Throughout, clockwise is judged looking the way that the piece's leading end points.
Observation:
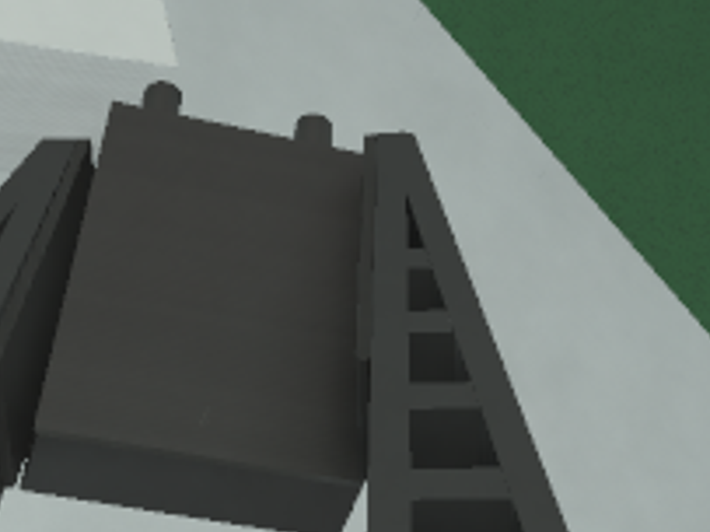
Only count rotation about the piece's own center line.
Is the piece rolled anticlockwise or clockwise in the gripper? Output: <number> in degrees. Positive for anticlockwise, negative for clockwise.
-17
